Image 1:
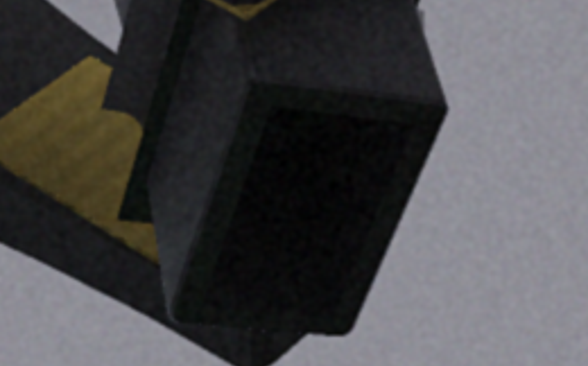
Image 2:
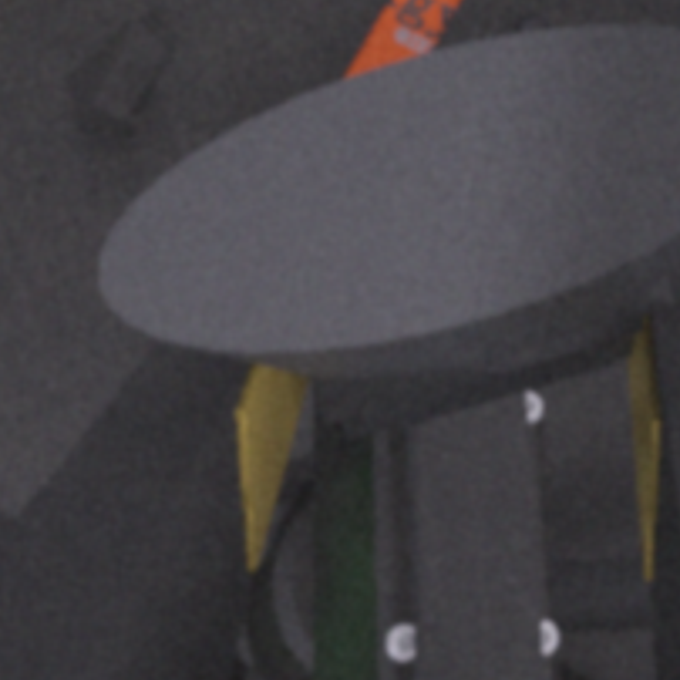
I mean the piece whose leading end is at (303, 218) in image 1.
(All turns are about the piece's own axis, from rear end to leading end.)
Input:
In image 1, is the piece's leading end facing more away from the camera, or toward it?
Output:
Toward
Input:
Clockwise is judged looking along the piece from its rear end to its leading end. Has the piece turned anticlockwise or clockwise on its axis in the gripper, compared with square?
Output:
Anticlockwise
